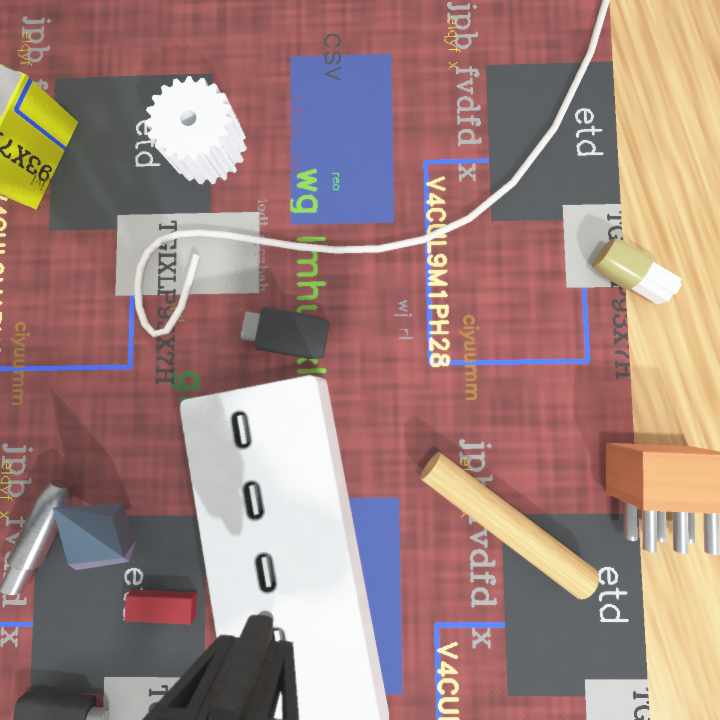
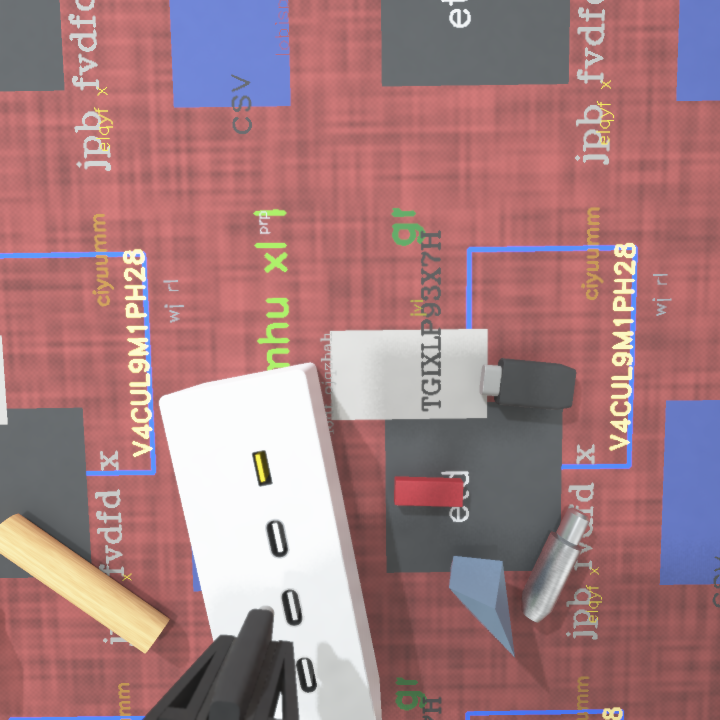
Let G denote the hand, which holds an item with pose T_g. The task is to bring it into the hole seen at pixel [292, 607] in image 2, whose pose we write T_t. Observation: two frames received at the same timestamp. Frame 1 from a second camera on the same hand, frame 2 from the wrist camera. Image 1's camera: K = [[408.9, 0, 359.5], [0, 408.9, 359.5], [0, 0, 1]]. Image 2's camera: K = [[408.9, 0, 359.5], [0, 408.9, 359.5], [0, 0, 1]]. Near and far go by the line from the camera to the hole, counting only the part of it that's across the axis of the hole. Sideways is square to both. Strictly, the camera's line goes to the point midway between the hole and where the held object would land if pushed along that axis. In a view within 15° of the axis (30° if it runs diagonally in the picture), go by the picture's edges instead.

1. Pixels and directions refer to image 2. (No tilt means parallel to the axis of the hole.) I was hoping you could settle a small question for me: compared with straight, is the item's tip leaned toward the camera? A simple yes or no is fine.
No
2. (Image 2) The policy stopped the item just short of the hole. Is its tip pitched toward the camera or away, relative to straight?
Its tip is pitched away from the camera.
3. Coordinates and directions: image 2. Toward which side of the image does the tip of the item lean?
Right
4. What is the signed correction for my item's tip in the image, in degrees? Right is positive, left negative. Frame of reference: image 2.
-2°
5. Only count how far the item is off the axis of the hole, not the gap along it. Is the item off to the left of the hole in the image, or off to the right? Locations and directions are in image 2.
It's off to the left.
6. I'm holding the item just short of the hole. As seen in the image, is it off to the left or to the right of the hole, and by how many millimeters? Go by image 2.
To the left, 7.1 mm
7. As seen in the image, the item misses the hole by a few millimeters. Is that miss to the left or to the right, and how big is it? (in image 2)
To the left, 7.1 mm
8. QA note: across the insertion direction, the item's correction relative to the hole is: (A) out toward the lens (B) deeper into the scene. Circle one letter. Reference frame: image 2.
B
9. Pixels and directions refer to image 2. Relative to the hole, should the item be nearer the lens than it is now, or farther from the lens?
Farther
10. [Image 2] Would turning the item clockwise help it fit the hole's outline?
No.
